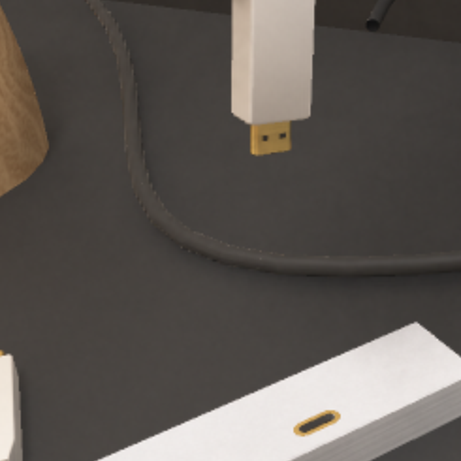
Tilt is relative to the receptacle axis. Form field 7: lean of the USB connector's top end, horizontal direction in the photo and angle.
Right, 10°

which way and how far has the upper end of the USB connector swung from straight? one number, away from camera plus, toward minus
+5°

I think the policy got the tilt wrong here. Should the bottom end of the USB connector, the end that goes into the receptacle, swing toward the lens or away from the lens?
away

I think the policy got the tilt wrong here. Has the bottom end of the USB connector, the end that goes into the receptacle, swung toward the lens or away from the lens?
toward
